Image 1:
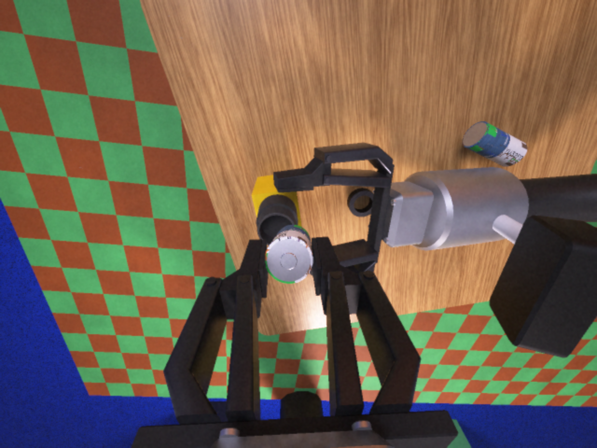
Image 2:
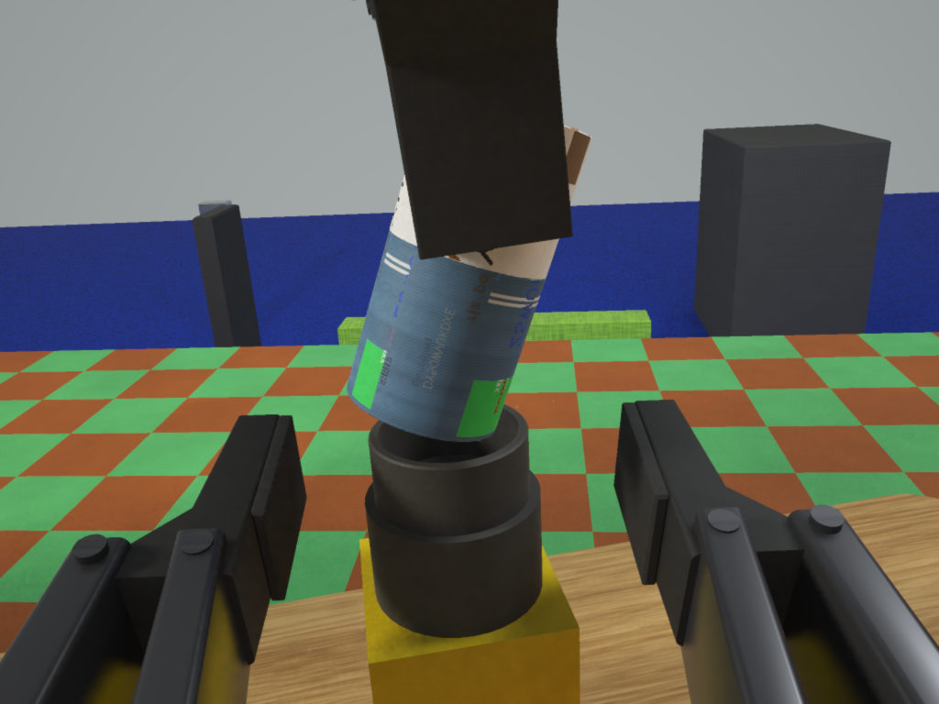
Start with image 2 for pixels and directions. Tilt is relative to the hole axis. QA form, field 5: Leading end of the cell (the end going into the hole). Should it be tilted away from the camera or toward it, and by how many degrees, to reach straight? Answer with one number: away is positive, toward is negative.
4°
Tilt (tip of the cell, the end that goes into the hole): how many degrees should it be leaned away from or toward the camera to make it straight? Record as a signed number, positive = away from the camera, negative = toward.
4°
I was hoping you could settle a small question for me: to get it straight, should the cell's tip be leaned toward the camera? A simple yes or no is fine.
No
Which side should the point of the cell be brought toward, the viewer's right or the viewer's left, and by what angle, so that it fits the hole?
The viewer's right, 20°
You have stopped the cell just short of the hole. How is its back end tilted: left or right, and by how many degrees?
Right, 20°
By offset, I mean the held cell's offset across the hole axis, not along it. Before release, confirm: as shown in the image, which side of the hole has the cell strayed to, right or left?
Left
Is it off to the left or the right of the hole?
left
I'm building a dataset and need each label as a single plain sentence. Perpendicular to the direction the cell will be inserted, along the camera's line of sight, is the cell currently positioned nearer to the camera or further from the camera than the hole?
It is positioned nearer to the camera.
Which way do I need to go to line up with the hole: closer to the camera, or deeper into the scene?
Deeper into the scene.
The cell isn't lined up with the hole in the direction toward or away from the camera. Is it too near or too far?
Too near
